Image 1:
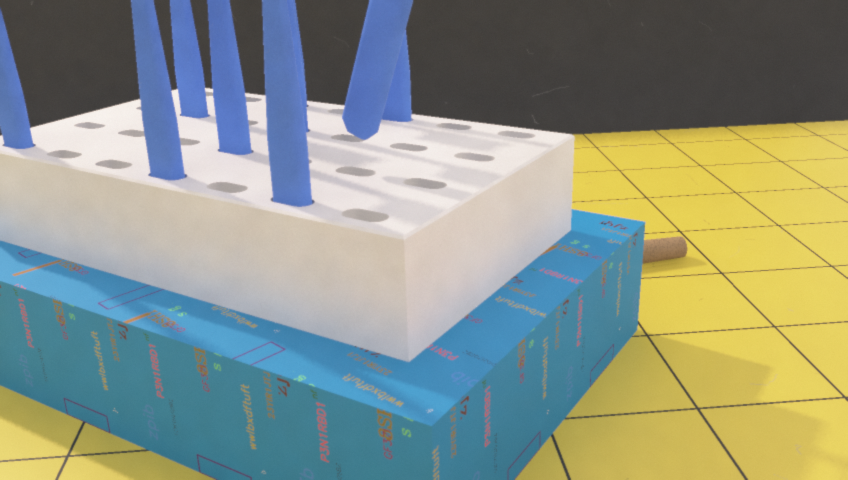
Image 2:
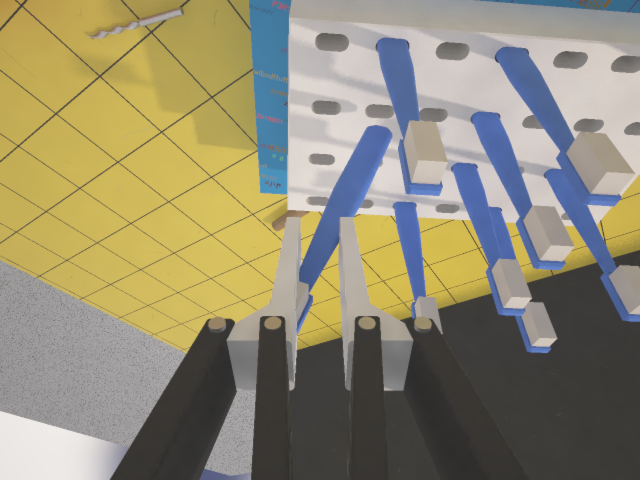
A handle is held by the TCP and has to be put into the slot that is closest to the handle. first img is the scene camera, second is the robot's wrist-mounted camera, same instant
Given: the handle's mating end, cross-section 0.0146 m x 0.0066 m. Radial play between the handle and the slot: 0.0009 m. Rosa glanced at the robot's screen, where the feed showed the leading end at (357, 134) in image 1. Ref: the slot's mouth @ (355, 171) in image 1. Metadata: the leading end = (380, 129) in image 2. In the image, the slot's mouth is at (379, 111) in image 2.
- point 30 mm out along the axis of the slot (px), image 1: (350, 88)
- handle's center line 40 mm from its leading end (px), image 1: (384, 28)
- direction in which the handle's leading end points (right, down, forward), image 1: [-0.26, 0.81, 0.53]
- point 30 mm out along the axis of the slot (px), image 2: (384, 145)
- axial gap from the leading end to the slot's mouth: 13 mm
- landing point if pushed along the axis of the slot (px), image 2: (378, 115)
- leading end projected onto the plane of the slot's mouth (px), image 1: (359, 169)

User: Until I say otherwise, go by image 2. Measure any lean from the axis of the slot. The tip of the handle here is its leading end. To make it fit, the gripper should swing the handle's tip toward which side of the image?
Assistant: Left

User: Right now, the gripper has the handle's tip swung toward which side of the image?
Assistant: Right

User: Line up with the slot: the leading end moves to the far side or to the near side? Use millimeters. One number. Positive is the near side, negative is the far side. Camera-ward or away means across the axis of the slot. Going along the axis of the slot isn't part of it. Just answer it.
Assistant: +2

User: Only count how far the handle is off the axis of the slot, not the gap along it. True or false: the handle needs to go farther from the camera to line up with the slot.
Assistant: False

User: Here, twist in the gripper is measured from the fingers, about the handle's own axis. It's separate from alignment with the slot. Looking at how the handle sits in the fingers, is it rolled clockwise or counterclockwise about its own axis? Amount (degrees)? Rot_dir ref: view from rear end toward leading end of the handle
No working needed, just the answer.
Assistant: clockwise, 2 degrees

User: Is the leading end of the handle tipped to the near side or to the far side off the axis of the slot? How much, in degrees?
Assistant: far side, 6 degrees

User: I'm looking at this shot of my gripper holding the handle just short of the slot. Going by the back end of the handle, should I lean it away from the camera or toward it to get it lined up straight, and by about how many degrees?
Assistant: Away from the camera, 6°

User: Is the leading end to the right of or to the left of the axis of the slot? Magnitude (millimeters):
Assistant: left, 1 mm

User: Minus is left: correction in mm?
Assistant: 1 mm

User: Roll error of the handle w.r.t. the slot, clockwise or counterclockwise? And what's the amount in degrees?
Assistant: counterclockwise, 2 degrees

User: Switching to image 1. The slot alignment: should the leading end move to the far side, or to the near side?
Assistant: near side
